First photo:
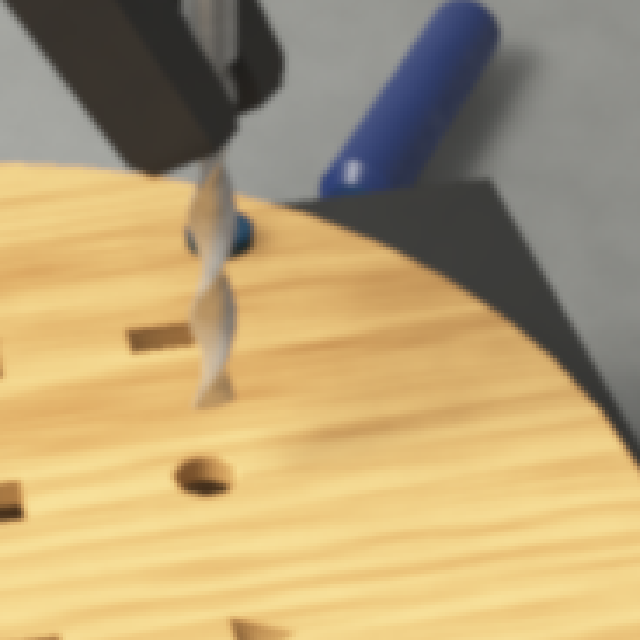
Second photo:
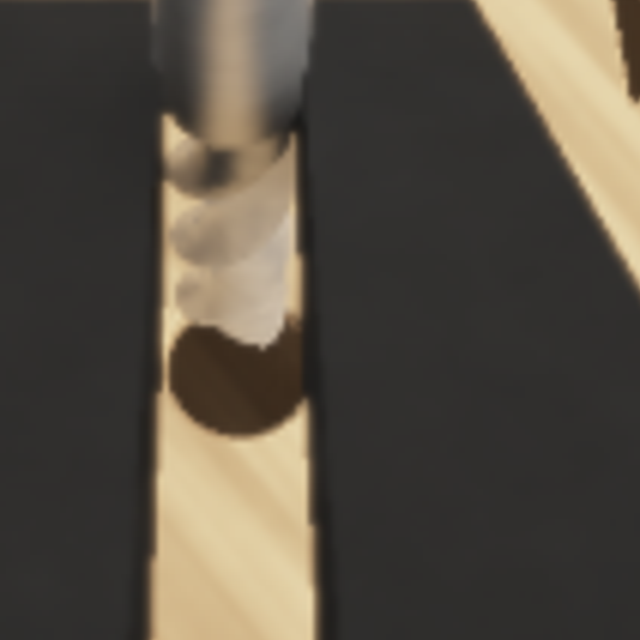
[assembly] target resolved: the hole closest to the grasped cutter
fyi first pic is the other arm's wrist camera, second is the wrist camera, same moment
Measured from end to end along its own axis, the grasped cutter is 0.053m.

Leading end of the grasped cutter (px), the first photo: [213, 401]
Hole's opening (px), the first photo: [206, 475]
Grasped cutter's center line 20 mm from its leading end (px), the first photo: [211, 177]
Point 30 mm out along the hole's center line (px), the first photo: [202, 143]
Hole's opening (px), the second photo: [238, 362]
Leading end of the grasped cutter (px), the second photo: [231, 305]
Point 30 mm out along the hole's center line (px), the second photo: [240, 163]
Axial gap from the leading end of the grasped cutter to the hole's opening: 7.3 mm
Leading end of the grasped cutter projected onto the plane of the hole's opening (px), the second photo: [231, 345]
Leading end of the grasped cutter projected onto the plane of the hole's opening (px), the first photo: [214, 475]
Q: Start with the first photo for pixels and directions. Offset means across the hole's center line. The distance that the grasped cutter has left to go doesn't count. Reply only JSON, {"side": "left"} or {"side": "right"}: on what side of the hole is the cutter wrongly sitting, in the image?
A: {"side": "right"}
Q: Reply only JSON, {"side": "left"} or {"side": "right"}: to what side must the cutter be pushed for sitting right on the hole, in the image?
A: {"side": "left"}
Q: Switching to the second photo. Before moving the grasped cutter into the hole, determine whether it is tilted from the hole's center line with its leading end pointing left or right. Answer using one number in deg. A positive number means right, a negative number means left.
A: -0.1
